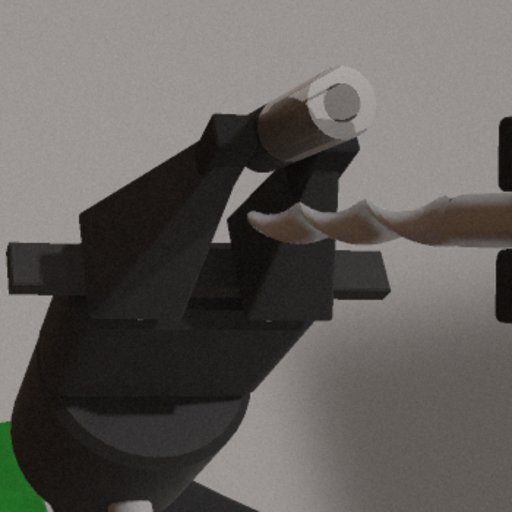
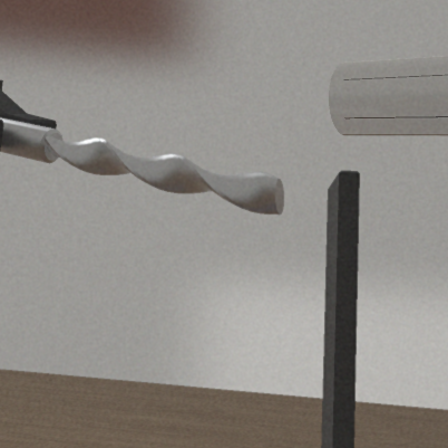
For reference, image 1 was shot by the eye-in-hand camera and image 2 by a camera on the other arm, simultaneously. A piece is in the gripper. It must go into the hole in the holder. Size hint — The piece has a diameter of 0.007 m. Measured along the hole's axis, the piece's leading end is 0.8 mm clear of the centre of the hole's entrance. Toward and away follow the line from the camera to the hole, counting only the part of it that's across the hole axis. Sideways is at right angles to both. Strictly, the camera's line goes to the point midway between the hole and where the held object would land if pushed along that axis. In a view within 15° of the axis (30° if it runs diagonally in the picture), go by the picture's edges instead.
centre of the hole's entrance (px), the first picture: x=342, y=102
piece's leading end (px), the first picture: x=262, y=223
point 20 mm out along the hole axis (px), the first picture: x=398, y=74
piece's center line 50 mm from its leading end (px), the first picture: x=462, y=220
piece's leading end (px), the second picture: x=279, y=196
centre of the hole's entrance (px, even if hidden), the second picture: x=346, y=99
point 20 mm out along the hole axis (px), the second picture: x=254, y=101
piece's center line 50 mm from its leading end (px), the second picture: x=53, y=146
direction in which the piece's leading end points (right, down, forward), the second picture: [0.81, 0.15, -0.56]
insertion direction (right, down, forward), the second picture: [0.76, 0.00, -0.65]
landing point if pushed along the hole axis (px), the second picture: x=283, y=197
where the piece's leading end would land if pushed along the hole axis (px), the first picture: x=260, y=224
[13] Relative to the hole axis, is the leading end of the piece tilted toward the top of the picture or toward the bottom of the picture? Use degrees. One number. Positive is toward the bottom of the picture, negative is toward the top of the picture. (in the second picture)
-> 9
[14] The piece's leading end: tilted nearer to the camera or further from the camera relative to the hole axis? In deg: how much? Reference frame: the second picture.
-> further, 6°
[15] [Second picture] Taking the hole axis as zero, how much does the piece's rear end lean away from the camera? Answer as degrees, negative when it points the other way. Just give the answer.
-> -6
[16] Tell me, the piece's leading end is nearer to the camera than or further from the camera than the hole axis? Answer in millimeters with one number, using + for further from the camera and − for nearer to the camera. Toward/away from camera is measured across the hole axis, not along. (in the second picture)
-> -21.8
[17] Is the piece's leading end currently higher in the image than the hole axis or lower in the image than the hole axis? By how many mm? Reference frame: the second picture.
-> lower, 17.1 mm
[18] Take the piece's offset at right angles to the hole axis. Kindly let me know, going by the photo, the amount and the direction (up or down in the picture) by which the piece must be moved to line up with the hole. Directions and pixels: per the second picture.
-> Up, 17.1 mm
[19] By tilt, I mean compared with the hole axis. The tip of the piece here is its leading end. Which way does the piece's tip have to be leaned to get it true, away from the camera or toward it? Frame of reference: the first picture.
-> Away
